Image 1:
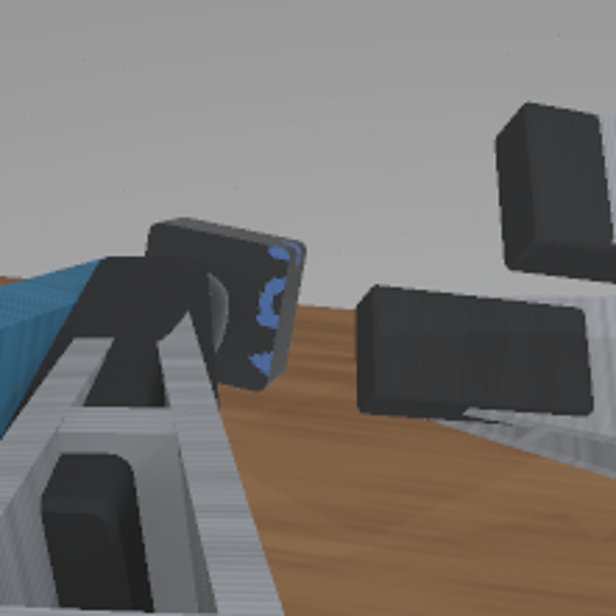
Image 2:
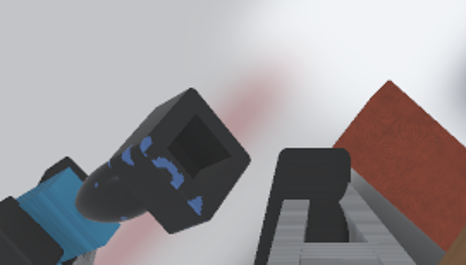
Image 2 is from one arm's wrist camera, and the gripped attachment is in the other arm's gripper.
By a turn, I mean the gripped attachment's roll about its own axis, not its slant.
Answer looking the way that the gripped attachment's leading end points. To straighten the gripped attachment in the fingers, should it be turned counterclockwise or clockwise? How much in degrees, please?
counterclockwise, 11.2 degrees

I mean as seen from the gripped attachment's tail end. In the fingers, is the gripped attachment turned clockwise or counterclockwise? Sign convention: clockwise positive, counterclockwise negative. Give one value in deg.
11.2
